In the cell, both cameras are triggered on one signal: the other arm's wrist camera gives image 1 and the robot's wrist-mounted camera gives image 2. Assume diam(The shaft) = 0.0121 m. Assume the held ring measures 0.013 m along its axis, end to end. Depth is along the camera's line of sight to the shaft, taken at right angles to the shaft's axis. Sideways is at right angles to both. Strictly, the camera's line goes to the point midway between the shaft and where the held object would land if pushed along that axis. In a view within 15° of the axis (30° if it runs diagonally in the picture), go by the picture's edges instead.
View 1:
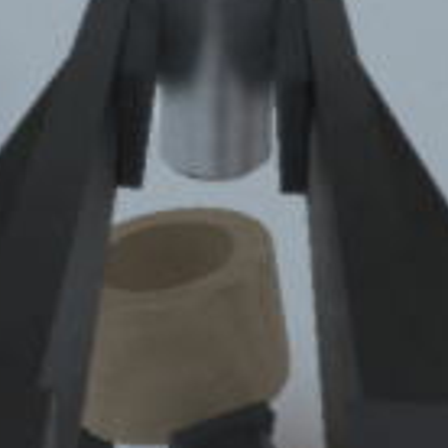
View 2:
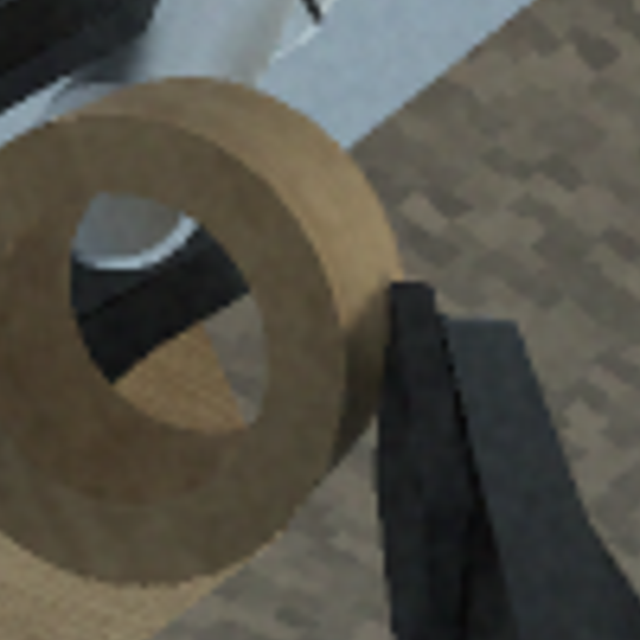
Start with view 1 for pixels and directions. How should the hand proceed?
Swing the held ring's rear end 10° left and 6° away from the camera, pivoting on its leading end. Shift the held ring 5 mm right and 6 mm toward the camera. Then slide it straight on.
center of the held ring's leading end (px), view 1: (164, 254)
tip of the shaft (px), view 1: (213, 157)
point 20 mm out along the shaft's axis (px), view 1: (209, 342)
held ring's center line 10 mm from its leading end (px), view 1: (177, 347)
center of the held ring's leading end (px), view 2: (199, 289)
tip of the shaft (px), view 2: (110, 181)
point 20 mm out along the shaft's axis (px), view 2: (44, 291)
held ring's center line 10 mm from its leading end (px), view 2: (140, 333)
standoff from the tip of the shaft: 14 mm
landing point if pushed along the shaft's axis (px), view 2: (232, 210)
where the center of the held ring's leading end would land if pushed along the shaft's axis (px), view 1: (167, 129)
